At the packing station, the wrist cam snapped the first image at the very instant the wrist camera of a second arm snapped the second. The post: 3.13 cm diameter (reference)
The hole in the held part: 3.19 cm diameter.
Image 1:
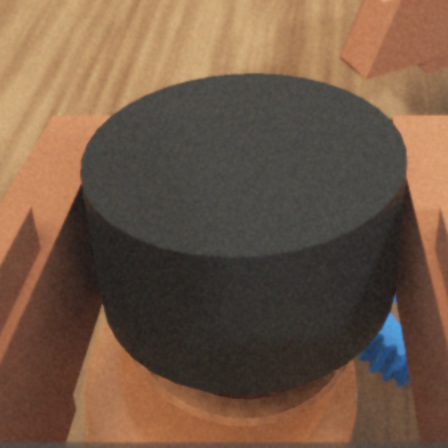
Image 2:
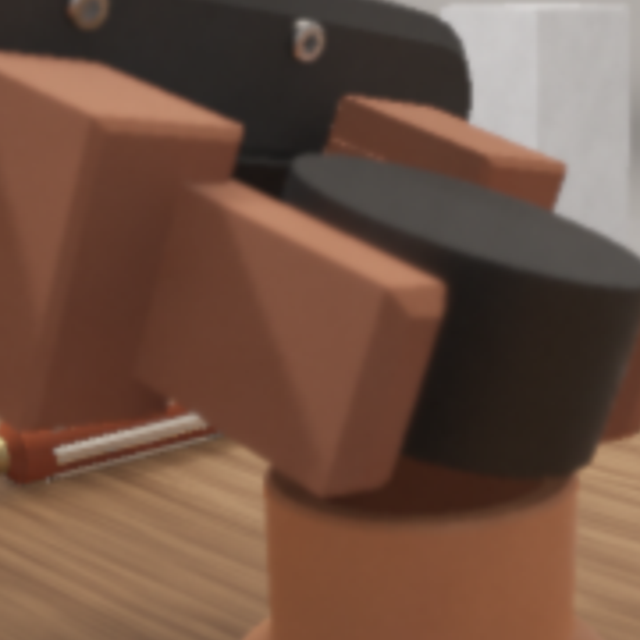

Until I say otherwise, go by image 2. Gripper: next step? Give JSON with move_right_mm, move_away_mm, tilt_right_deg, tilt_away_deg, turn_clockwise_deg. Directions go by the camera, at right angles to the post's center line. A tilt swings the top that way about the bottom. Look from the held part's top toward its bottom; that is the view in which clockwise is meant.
{"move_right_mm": 0.1, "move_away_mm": -0.1, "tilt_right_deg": -18, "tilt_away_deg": 2, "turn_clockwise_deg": 0}
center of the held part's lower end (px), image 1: (250, 271)
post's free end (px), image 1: (243, 300)
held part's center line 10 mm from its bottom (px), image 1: (248, 208)
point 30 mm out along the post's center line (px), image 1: (278, 153)
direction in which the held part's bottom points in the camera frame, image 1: [0.00, 0.88, 0.47]
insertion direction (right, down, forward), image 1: [-0.17, 0.72, 0.67]
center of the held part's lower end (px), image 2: (419, 396)
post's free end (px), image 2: (420, 468)
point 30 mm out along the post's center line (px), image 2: (417, 165)
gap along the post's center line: 7.4 mm
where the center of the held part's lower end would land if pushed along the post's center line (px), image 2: (420, 467)
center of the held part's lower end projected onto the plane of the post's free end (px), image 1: (243, 301)
